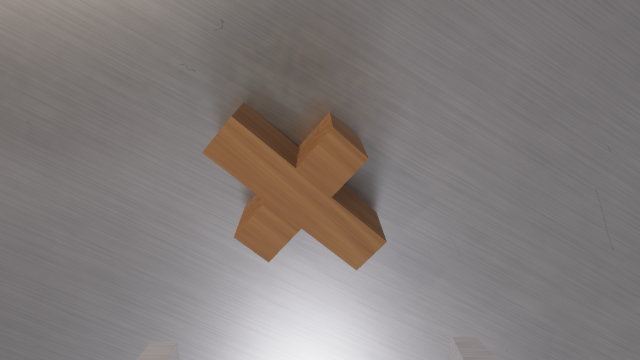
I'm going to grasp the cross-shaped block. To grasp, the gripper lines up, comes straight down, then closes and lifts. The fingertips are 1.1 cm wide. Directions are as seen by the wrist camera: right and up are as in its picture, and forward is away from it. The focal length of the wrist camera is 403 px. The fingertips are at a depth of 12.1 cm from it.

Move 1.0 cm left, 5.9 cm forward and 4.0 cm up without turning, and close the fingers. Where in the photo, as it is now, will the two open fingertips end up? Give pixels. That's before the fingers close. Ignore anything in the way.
(203, 207) and (385, 205)

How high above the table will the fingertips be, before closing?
3.8 cm

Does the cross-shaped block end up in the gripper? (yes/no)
no
